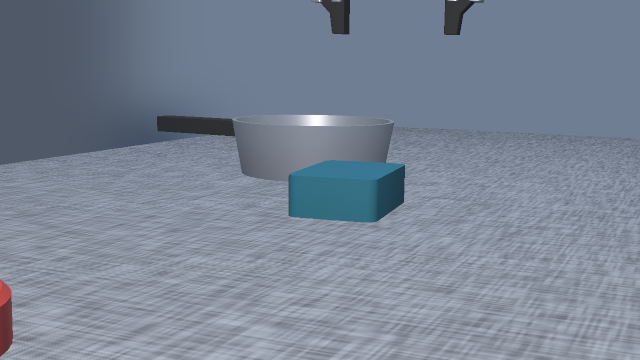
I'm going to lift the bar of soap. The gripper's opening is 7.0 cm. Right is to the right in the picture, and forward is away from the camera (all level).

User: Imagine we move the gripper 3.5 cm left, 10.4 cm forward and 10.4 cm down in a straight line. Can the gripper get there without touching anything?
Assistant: No
